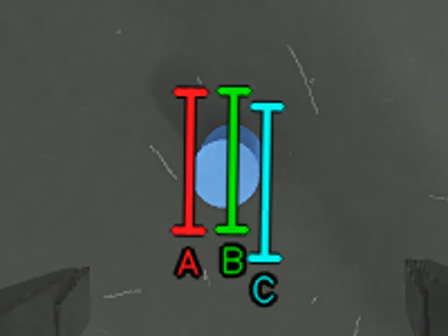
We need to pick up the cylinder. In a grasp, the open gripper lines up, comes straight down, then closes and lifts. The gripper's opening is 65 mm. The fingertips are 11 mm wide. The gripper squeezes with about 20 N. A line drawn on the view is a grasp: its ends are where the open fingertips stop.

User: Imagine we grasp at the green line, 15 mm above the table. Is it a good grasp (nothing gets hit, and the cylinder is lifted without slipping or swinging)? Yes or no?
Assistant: Yes
